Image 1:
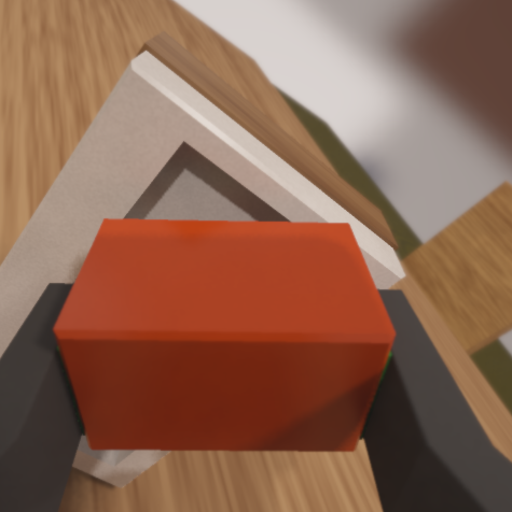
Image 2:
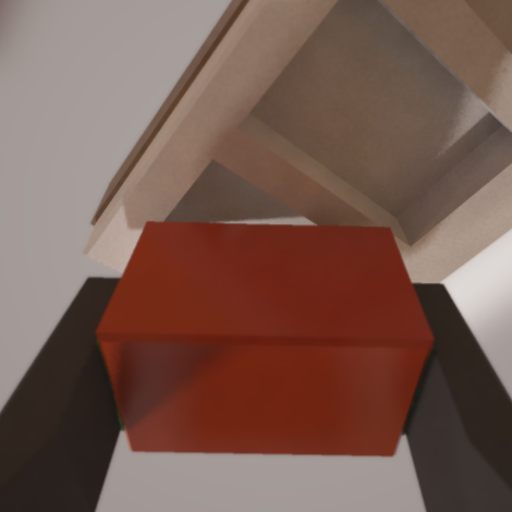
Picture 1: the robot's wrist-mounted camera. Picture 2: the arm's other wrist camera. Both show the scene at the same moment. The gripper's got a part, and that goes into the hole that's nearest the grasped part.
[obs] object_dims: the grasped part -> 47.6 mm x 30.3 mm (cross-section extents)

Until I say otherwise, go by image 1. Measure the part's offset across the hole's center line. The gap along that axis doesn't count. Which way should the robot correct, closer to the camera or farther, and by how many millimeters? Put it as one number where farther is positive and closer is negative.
-1 mm

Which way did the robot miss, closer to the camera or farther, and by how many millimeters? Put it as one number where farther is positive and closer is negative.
+1 mm

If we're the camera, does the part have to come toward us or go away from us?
toward us

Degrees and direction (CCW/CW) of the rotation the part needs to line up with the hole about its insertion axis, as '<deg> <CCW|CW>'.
37 CW

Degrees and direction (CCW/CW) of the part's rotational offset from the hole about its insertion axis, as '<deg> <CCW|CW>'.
37 CCW

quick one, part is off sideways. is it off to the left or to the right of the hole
to the left

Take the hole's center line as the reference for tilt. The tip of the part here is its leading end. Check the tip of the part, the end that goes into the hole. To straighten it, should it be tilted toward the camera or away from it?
Away from it

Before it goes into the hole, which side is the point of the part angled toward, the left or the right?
It's angled toward the left.

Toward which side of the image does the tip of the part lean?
Left

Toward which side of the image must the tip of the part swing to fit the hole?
Right
